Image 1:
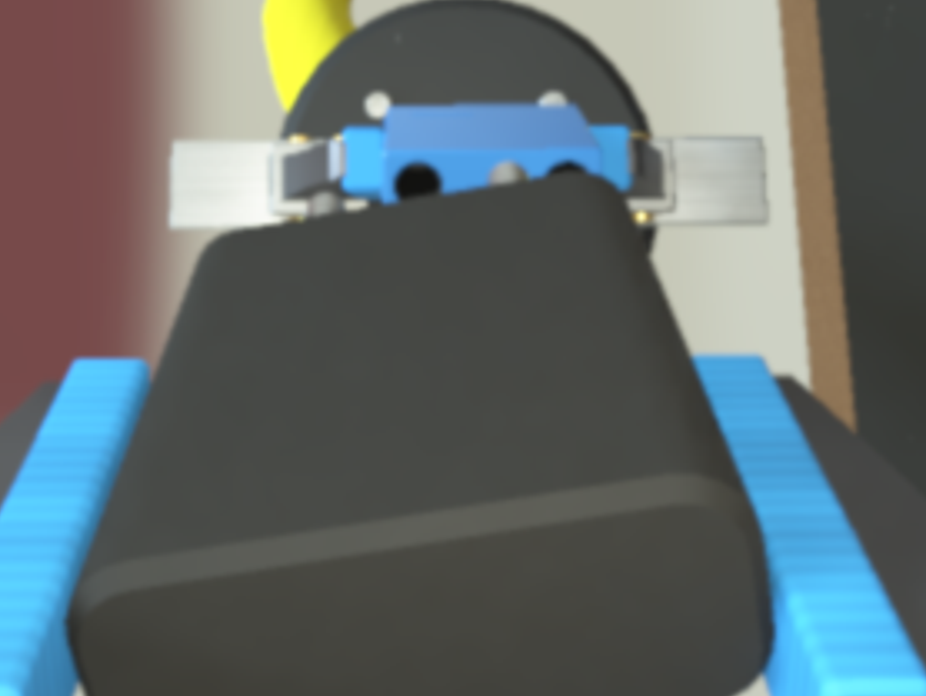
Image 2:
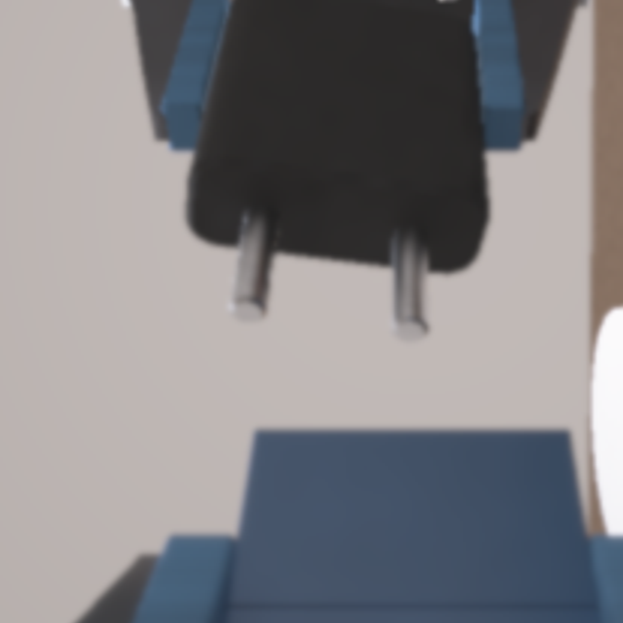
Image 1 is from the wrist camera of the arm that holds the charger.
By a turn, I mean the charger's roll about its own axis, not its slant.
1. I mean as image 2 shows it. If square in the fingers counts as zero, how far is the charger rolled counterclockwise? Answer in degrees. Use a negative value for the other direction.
-10
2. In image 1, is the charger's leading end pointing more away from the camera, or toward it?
Away
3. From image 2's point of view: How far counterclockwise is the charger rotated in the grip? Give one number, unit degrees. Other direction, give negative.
-10
